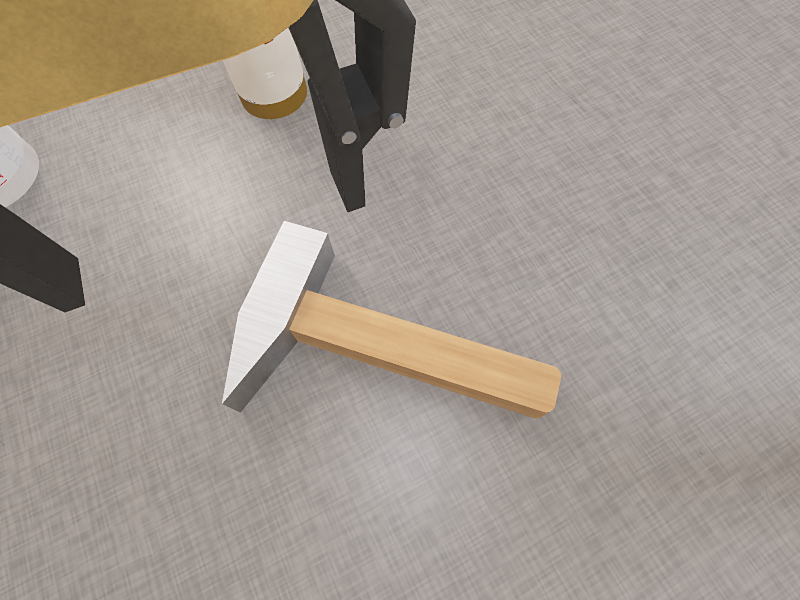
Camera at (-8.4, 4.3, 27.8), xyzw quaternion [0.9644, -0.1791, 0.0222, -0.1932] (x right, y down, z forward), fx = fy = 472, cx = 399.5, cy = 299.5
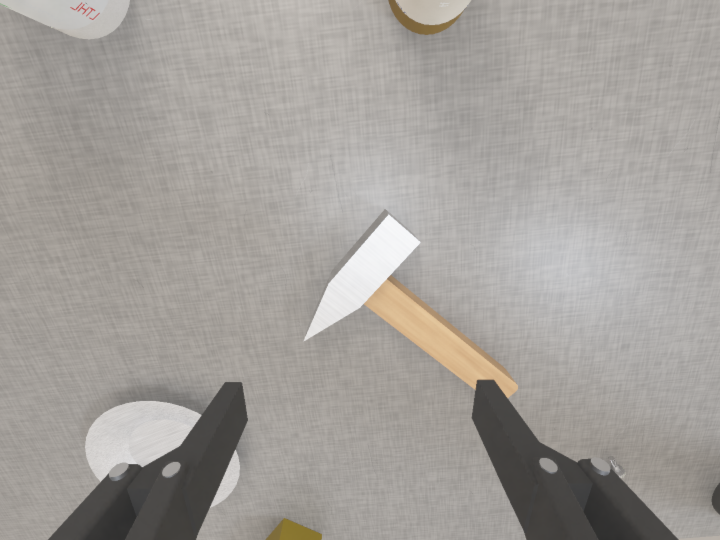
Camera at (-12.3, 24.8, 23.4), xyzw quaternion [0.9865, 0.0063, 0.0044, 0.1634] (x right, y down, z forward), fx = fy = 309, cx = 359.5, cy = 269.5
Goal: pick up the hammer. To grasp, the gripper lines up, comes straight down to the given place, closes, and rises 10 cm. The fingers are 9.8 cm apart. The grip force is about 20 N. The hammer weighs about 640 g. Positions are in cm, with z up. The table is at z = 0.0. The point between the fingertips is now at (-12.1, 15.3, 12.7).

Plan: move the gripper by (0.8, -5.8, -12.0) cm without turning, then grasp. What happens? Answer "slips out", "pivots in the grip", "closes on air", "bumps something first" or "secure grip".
bumps something first
